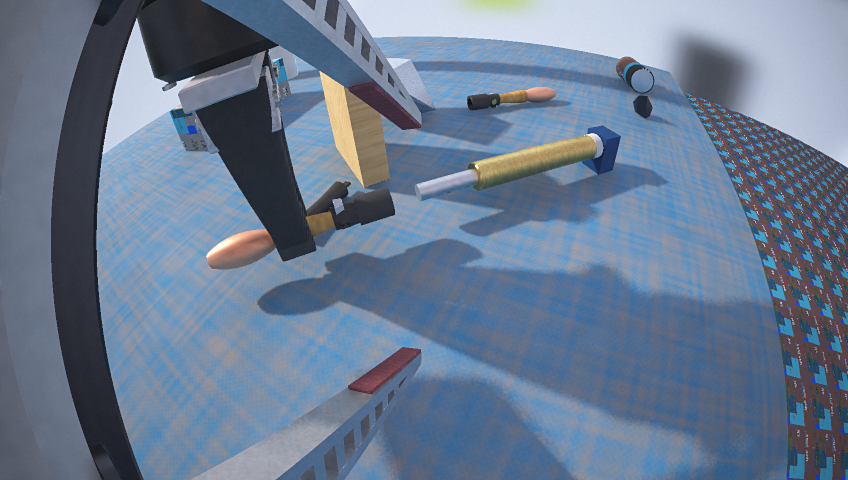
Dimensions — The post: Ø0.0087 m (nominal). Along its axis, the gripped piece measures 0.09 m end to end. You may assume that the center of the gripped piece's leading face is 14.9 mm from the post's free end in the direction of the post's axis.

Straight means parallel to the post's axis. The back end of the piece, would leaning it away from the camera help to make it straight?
No
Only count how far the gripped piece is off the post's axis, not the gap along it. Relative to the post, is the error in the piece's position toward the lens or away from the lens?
Toward the lens
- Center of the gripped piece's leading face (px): [390, 200]
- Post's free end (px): [418, 193]
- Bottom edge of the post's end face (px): [420, 201]
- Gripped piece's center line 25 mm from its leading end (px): [338, 217]
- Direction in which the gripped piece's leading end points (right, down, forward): [0.93, -0.31, 0.20]
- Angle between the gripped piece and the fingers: 92°
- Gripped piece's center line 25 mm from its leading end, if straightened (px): [338, 217]
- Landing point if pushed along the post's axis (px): [420, 191]
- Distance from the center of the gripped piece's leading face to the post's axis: 5.6 mm
